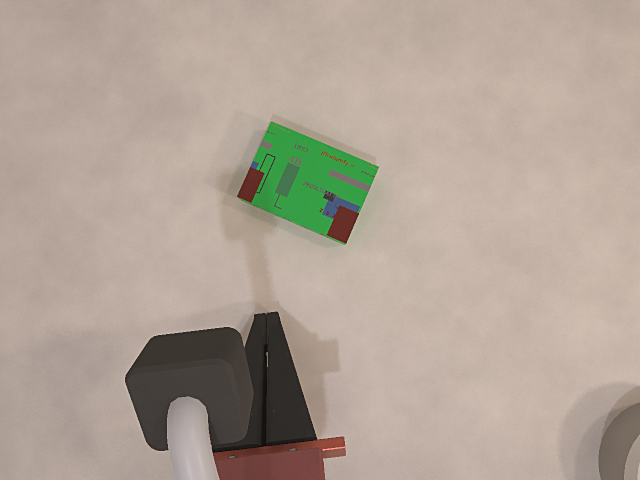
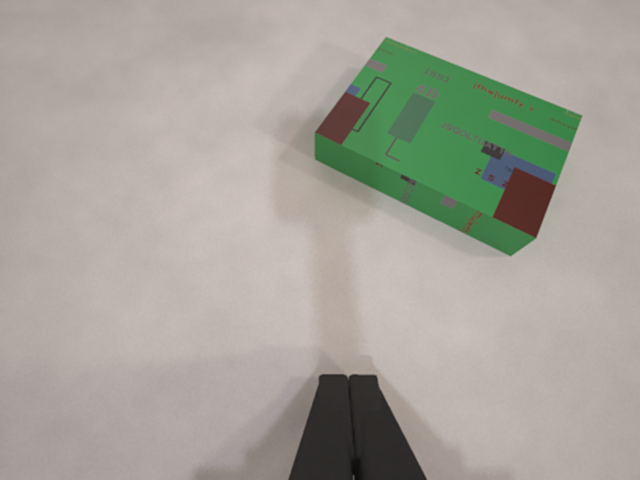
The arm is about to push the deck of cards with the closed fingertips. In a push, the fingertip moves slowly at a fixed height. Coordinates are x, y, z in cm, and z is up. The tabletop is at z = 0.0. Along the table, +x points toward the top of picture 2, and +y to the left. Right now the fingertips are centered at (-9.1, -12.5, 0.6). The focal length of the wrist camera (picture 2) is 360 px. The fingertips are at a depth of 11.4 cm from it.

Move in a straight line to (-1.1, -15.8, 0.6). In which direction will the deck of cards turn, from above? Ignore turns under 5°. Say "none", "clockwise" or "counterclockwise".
none

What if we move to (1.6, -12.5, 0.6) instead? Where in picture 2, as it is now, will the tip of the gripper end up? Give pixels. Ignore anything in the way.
(339, 121)

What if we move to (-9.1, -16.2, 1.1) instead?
(471, 386)

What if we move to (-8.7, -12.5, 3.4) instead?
(357, 368)

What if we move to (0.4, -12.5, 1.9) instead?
(342, 120)
